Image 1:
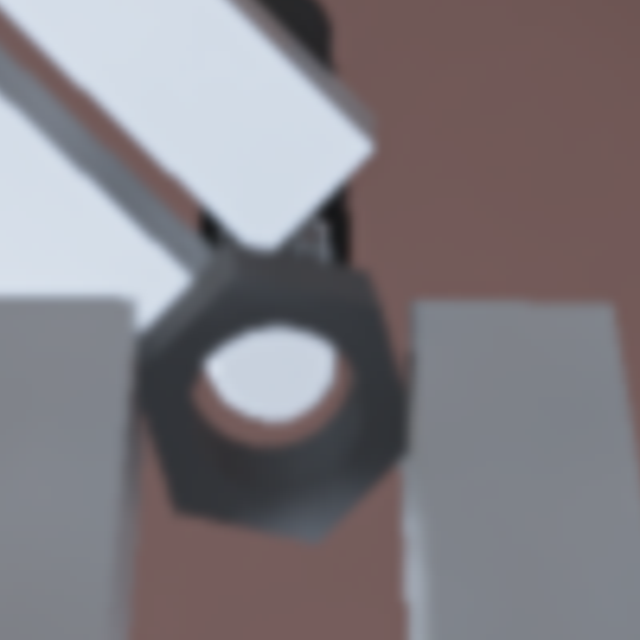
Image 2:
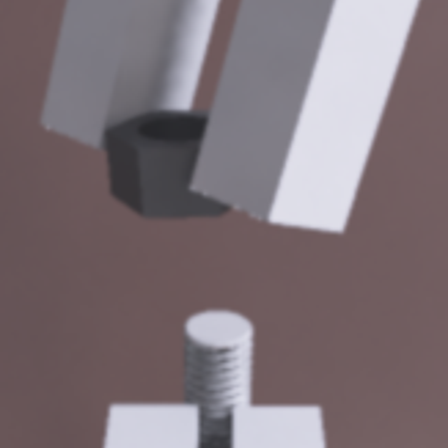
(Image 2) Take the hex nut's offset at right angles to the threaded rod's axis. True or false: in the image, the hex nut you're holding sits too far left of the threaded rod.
True
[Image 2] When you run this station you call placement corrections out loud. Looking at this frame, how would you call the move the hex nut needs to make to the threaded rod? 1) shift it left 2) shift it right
2
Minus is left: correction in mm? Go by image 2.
3.6 mm
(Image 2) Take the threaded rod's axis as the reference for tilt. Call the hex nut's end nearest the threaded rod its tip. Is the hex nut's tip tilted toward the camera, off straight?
Yes.
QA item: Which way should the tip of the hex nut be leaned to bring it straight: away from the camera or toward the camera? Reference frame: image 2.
The tip should be leaned 2° away from the camera.
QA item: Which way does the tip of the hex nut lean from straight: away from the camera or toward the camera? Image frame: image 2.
The tip leans 2° toward the camera.
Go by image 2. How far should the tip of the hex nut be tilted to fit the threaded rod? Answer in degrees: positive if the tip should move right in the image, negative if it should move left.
-2°
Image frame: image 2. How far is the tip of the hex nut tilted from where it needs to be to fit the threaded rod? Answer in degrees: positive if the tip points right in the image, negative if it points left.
+2°
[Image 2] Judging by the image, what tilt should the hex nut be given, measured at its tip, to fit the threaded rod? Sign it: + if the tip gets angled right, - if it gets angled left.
-2°
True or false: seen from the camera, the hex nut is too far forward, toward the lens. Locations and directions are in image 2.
True
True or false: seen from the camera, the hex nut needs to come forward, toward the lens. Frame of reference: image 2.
False
